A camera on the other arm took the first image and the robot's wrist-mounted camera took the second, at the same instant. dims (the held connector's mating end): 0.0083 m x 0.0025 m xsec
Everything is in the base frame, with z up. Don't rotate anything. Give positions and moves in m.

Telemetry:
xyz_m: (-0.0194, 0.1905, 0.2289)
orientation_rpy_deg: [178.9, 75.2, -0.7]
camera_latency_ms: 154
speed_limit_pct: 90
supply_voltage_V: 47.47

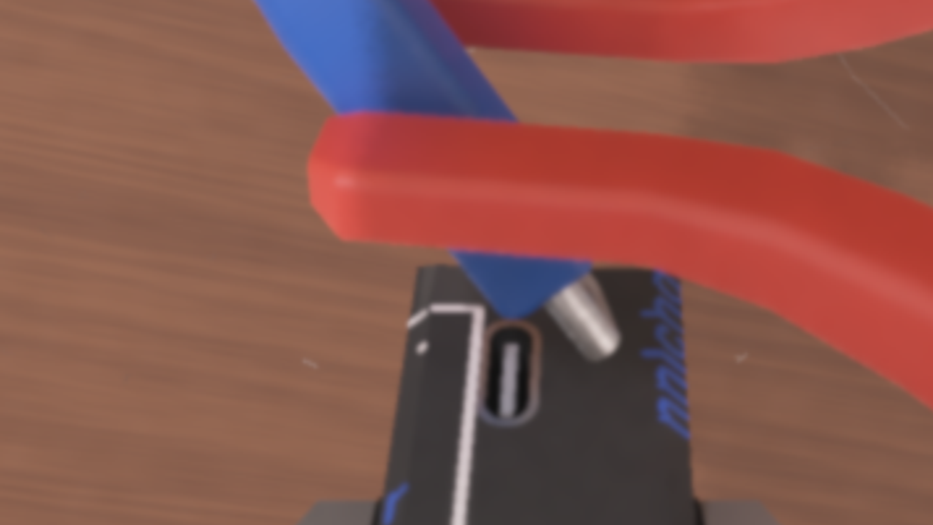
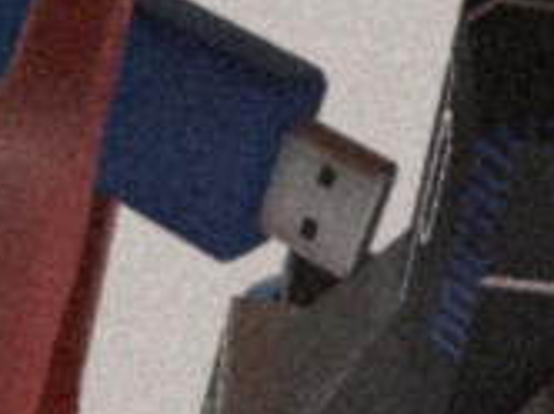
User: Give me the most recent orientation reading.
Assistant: [178.9, 75.2, -0.7]

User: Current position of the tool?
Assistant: (-0.0194, 0.1905, 0.2289)
